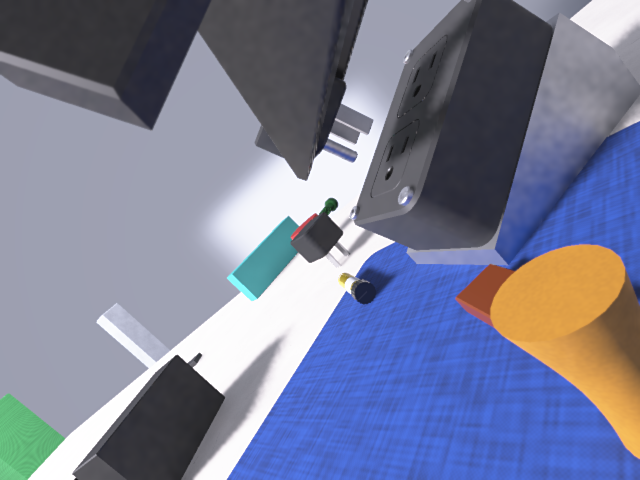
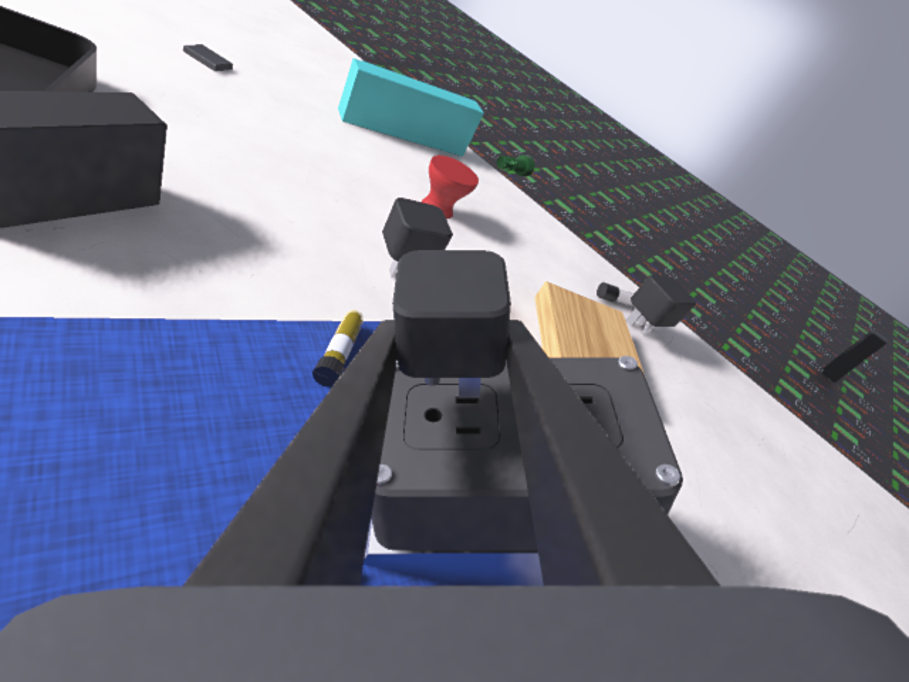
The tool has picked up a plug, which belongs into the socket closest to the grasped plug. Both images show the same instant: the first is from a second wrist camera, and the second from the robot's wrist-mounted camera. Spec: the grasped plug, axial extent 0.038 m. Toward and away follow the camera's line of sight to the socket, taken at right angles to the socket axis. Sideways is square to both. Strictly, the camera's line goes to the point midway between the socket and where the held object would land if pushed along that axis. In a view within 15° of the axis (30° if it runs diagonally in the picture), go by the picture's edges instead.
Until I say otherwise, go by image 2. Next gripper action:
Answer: It's lined up and straight, so push it straight in.
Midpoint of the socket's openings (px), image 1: [393, 160]
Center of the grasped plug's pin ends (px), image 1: [360, 144]
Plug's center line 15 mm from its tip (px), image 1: [326, 128]
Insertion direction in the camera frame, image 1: [0.90, 0.36, 0.24]
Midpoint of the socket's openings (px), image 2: [451, 414]
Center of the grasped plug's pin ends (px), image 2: [451, 381]
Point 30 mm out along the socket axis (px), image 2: [451, 346]
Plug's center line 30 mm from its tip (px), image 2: [451, 303]
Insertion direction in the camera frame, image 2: [0.00, 0.76, 0.65]
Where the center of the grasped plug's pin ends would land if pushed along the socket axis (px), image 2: [451, 414]
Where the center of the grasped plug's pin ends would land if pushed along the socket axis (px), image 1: [393, 160]
